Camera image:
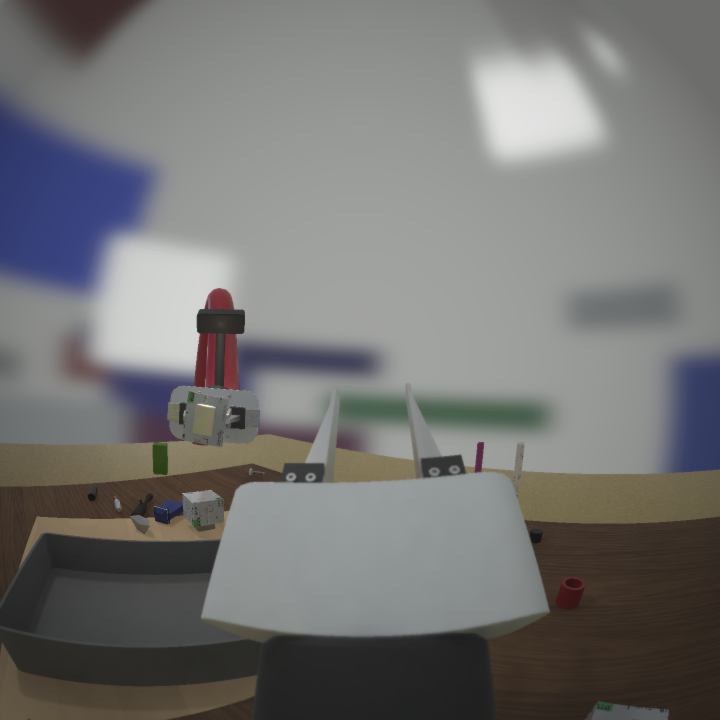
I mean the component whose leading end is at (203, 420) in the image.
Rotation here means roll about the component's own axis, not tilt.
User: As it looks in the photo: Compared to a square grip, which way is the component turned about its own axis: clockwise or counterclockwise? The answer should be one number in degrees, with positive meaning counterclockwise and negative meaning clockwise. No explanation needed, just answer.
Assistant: -6.2
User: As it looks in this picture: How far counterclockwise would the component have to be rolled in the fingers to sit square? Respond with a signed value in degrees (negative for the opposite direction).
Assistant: +6.2
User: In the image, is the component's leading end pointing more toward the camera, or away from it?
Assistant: Toward
